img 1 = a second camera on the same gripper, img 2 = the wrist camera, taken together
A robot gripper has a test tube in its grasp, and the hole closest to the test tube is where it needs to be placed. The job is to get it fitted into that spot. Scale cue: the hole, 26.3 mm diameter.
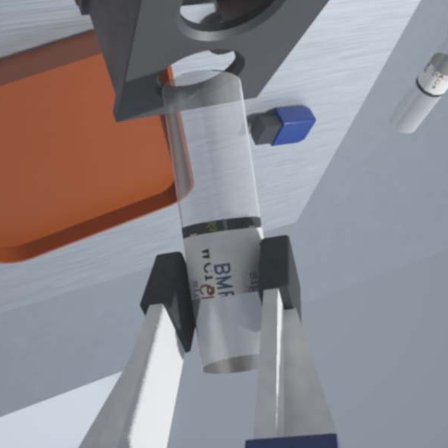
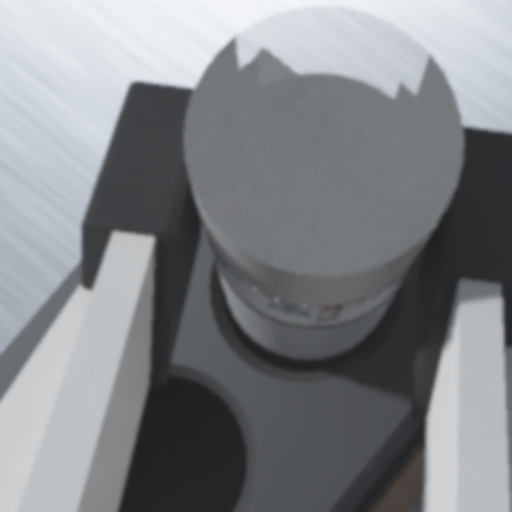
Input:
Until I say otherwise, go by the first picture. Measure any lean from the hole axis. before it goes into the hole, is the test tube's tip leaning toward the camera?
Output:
yes
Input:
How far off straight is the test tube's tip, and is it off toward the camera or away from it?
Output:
2°, toward the camera
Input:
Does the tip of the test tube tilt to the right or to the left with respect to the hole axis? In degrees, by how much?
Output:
right, 10°
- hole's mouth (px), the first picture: [200, 76]
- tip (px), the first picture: [201, 84]
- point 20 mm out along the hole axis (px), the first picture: [220, 136]
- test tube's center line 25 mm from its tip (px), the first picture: [212, 163]
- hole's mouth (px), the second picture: [305, 283]
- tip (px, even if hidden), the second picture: [308, 276]
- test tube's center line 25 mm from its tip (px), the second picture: [311, 249]
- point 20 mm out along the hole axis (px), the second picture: [281, 261]
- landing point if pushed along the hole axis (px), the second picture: [310, 278]
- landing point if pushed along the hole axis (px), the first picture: [199, 78]
